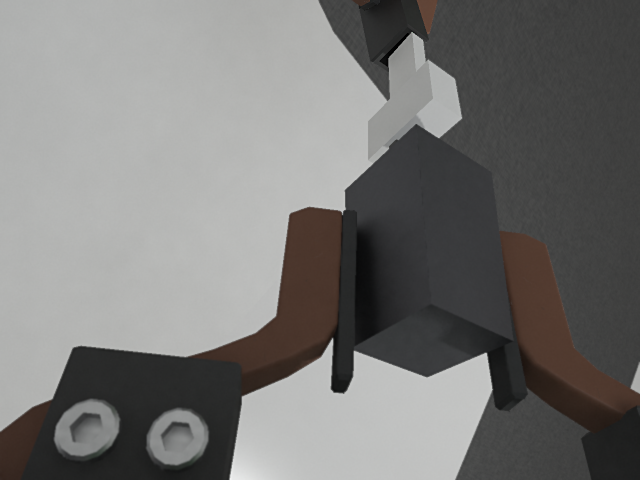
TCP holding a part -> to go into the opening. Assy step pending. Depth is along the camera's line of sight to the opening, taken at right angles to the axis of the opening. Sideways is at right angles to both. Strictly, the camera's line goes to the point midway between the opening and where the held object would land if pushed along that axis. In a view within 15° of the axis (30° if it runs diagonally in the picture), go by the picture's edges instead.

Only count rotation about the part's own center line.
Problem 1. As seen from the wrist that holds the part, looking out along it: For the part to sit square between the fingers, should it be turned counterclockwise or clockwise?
Counterclockwise

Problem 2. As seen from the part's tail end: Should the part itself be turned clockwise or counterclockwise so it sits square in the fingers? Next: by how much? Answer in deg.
Counterclockwise, 27.2 degrees

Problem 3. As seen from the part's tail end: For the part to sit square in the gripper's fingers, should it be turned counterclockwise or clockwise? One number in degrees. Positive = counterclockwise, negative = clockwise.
27.2
